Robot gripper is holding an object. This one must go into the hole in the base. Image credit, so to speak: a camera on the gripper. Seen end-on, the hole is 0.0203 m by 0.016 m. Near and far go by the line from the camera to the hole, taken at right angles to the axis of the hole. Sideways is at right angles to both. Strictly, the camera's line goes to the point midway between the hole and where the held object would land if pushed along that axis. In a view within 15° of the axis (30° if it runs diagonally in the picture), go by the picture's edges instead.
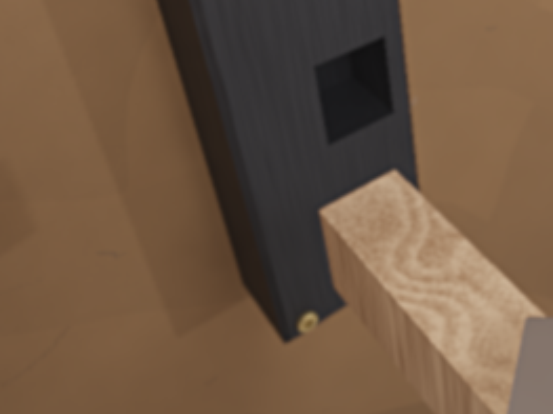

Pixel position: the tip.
(361, 226)

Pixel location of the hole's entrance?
(356, 91)

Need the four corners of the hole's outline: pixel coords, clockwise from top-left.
(313, 66), (384, 35), (394, 113), (328, 146)

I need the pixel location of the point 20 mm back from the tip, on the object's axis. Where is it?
(432, 304)

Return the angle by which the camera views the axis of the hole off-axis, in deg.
44.1°

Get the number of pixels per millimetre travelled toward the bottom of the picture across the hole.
5.0

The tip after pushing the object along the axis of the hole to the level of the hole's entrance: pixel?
(269, 125)

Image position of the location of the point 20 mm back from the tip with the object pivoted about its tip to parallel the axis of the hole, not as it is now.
(433, 304)

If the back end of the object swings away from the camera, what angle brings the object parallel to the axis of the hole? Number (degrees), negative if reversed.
0.3

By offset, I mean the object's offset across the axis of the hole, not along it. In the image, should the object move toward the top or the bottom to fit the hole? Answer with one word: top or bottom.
top

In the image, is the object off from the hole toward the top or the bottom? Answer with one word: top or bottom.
bottom

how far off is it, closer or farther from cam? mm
closer, 9.3 mm

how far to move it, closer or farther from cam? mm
farther, 9.3 mm

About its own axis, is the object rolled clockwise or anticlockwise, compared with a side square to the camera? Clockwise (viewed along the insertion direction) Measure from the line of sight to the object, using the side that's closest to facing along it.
Clockwise
